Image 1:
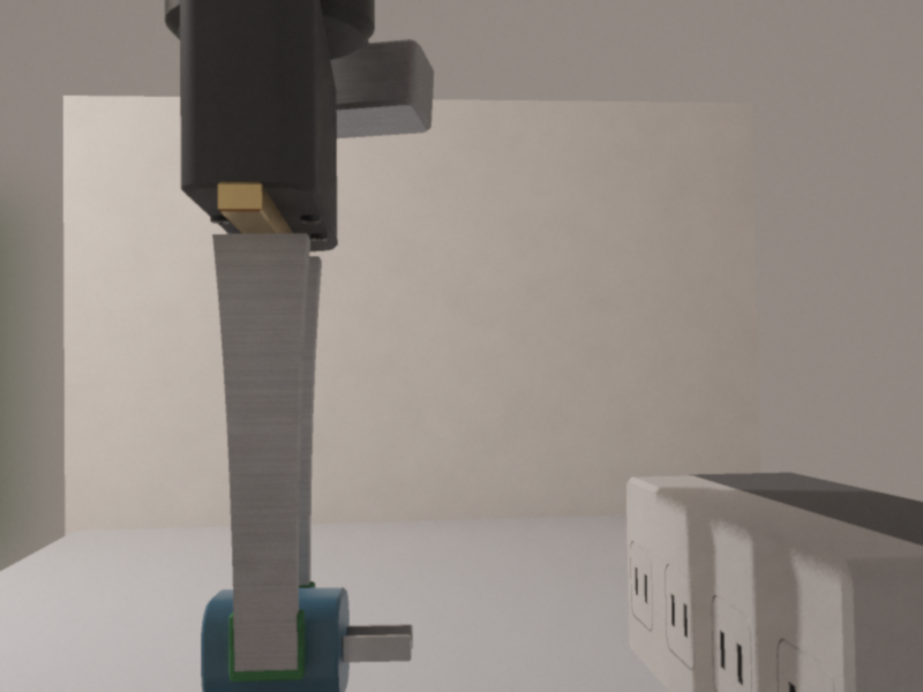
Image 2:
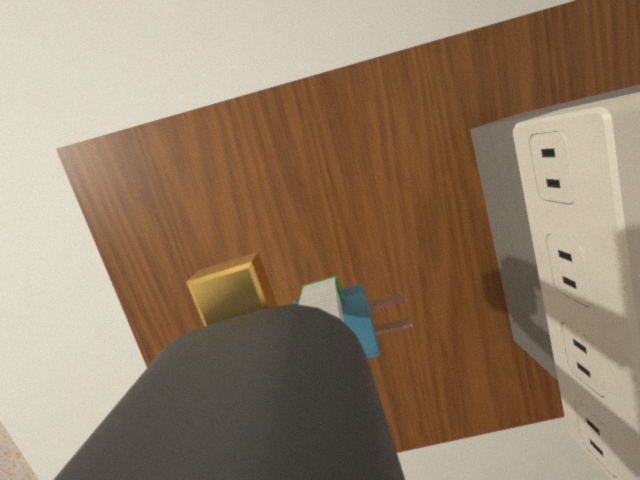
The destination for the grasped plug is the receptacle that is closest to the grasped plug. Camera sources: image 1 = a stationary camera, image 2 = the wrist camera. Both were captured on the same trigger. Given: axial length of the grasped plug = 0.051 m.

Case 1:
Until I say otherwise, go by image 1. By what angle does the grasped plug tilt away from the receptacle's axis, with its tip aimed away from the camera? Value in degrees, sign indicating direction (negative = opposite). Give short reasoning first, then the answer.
If it were straight, the grasped plug would be seen about 89° from end-on
It's seen about 92° from end-on
Its back end leans 92 - 89 = 3° away from the camera, so its tip points toward the camera
So: -3
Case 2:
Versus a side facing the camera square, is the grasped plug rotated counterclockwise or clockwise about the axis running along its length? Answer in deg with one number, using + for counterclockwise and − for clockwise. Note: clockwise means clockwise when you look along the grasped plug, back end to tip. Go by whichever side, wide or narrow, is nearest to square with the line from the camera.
-13
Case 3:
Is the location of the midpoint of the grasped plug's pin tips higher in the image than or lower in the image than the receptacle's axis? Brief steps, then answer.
Tip at (412, 642), receptacle at (679, 615)
Gap along the axis ≈ 70.1 mm
Pushed straight in, it lands at (679, 633)
Its miss has a component of 18.5 px down in the image
Scale that way ≈ 3.94 px/mm
Offset = 18.5 / 3.94 = 4.7 mm
So: Lower
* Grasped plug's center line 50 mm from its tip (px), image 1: (217, 645)
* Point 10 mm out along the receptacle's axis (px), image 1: (641, 616)
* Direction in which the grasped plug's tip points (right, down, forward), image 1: [1.00, -0.02, 0.01]
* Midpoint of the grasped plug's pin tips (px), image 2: (407, 309)
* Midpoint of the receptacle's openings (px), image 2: (567, 269)
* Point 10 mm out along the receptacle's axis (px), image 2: (544, 275)
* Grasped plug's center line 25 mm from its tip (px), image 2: (355, 322)
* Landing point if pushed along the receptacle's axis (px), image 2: (559, 266)
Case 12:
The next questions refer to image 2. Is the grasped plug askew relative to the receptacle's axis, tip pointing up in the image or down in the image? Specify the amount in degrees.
Down, 3 degrees
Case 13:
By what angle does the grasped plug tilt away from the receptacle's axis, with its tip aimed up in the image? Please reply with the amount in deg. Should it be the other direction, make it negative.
-3
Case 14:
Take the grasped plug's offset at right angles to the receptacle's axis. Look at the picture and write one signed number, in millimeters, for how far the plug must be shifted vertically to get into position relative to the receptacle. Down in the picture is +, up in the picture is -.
+1.9 mm
